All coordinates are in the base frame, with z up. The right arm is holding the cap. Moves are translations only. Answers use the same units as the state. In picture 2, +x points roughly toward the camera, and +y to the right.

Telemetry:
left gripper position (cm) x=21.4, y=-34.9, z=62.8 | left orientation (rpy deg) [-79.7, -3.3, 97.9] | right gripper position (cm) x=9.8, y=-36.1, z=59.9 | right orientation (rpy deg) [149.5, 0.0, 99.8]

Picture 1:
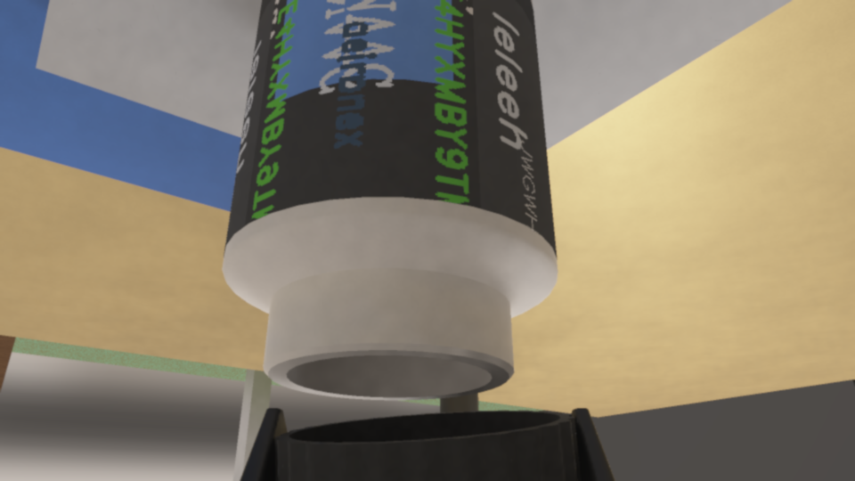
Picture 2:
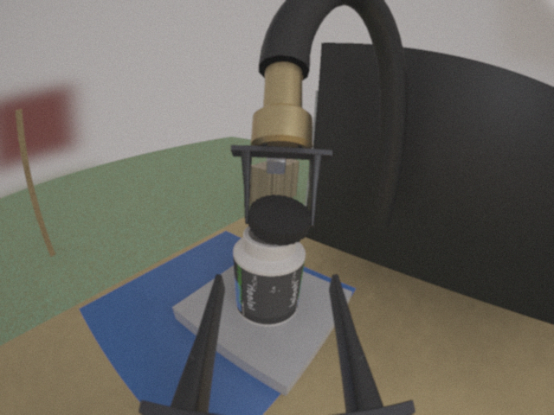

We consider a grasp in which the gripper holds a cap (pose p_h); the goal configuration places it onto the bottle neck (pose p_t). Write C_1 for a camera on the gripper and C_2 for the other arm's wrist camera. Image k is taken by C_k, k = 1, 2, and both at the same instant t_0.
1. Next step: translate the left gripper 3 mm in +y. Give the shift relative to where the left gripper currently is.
x=0.0, y=0.3, z=0.0
